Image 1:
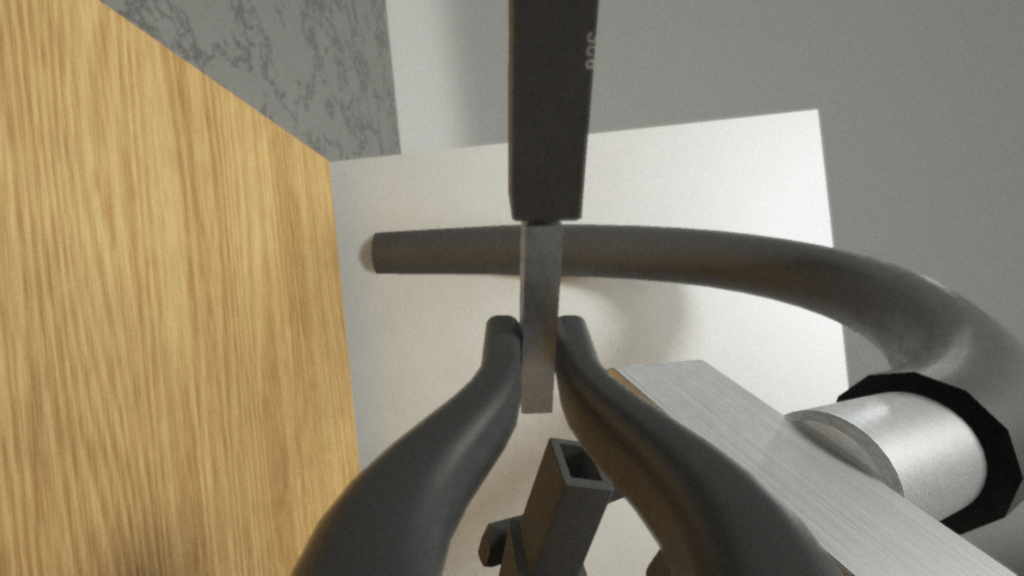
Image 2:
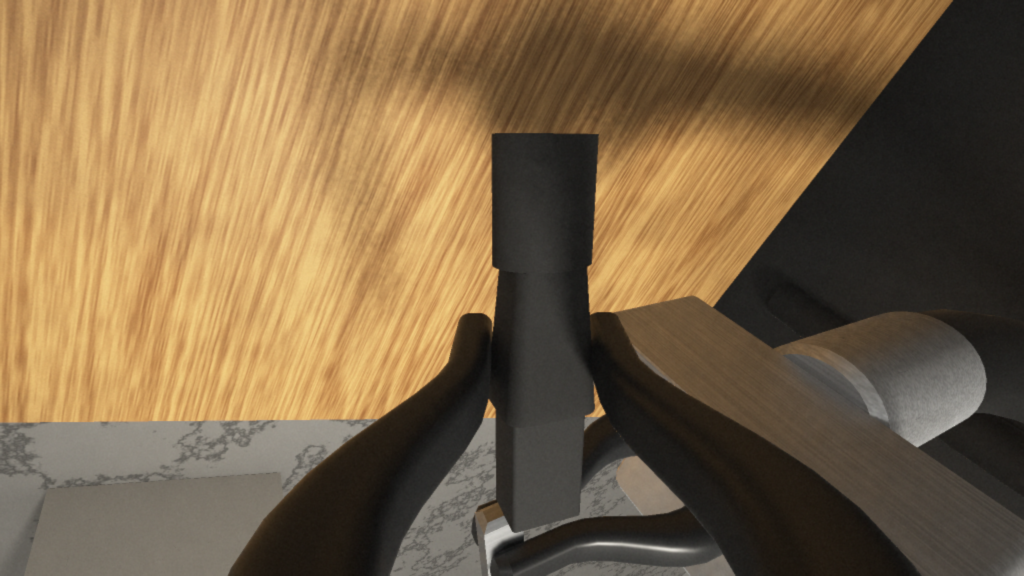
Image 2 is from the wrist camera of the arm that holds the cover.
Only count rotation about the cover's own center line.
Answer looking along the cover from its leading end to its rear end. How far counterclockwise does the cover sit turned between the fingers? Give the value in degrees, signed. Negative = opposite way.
-20.5
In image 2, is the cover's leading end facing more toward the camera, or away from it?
away
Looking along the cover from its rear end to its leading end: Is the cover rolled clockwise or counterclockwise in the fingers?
counterclockwise
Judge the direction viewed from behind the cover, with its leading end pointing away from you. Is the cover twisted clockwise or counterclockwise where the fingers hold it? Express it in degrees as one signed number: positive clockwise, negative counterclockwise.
-20.5
